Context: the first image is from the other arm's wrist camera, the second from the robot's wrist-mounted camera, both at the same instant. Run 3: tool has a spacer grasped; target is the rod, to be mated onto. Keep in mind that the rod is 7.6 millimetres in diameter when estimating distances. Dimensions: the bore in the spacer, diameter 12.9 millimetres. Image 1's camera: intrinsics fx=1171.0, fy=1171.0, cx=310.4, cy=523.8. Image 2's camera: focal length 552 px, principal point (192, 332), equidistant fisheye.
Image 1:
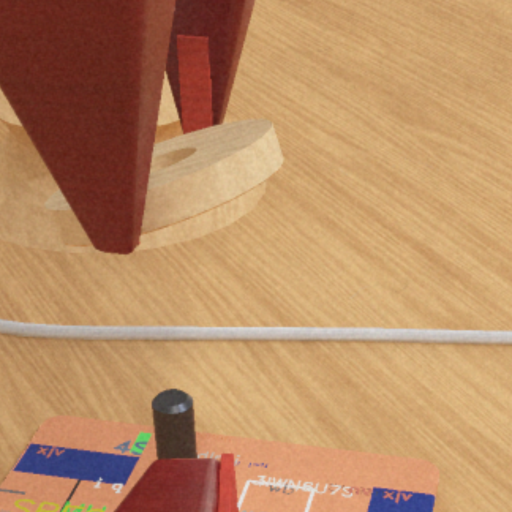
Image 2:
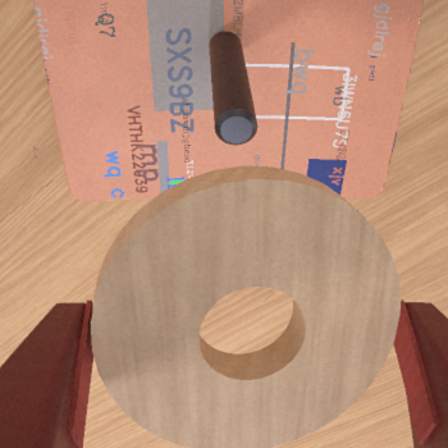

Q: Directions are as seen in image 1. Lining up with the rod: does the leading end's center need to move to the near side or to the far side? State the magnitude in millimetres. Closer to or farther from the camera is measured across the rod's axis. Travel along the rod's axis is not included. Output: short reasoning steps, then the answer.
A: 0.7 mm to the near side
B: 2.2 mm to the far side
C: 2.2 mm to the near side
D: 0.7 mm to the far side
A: Image 1: leading end at (171, 198), rod at (172, 397)
Image 2: leading end at (244, 311), rod at (236, 130)
Let g be the gap along the axis, d the offset away from image 1's camera, and s the offset to the right in image 1
s ≈ 2.6 mm
In image 1 it looks 31.4 mm out along the axis: 0.83 g + 0.55 d = 31.4
In image 2 it looks -1.6 mm across the axis (right is positive): 0.98 d + 0.2 s = -1.6
Solving: g = 39.3 mm, d = -2.2 mm
So: B
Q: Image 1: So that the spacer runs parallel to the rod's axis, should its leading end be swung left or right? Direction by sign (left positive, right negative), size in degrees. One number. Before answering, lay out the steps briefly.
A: Leading end at (171, 198)
10 mm back along its center line: (148, 136)
If it were straight, that would be at (166, 137)
The difference has a component of 18.2 px left
At about 6.5 px/mm, that's 18.2 / 6.5 = 2.8 mm
Its rear end leans asin(2.8 / 10) = 16° that way, so its leading end points right
So: +16
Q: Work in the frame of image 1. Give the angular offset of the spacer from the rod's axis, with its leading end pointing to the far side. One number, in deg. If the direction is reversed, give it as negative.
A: -13
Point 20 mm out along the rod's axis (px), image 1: (163, 299)
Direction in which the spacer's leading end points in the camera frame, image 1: [0.30, 0.83, 0.46]
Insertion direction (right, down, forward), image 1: [0.00, 0.77, 0.64]
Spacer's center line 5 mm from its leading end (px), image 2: (251, 331)
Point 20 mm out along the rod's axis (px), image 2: (244, 198)
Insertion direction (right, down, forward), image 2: [0.00, -0.78, 0.62]
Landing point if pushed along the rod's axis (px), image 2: (229, 145)
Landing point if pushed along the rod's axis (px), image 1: (187, 403)
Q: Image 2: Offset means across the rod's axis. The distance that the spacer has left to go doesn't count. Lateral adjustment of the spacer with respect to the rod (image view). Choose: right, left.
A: Right
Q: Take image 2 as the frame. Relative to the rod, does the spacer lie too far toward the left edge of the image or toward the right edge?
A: It lies too far toward the left edge.
